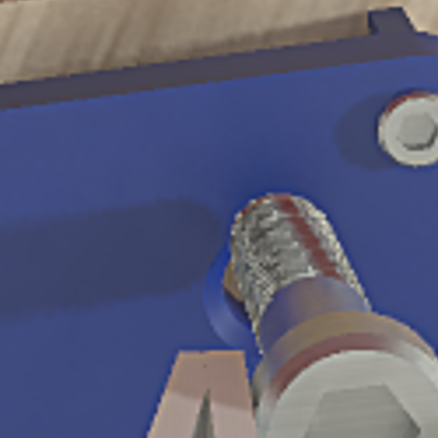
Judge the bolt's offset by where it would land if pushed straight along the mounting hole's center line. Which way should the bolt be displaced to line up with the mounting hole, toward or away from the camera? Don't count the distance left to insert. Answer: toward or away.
away

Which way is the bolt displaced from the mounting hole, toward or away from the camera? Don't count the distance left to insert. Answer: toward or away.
toward

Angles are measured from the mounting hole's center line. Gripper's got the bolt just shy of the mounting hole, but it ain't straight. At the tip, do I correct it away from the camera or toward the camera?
Toward

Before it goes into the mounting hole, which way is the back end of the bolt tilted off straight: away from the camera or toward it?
The back end is tilted 4.7° toward the camera.

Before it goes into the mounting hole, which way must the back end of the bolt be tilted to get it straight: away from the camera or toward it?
The back end must be tilted 4.7° away from the camera.
